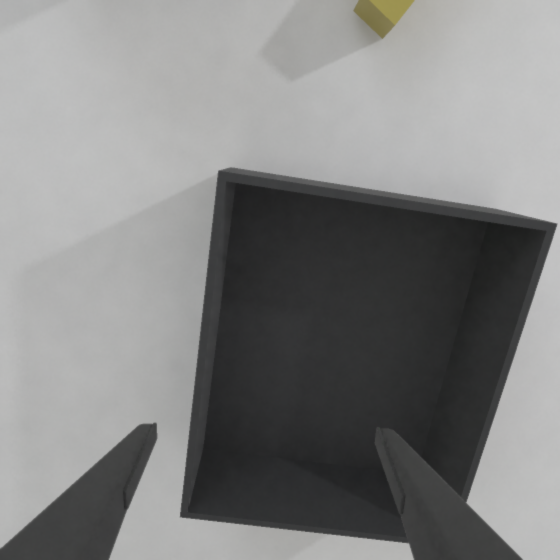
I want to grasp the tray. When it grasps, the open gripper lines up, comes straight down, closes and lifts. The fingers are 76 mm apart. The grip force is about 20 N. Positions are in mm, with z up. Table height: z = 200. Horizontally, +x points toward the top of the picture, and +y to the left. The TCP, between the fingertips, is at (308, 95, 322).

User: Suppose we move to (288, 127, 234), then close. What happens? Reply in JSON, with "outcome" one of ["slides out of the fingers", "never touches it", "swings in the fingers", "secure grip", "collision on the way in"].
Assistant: {"outcome": "secure grip"}

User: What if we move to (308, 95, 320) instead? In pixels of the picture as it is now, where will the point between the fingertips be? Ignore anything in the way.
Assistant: (266, 429)

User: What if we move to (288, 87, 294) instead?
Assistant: (286, 433)

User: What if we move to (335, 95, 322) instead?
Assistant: (266, 361)

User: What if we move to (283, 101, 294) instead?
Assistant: (253, 441)
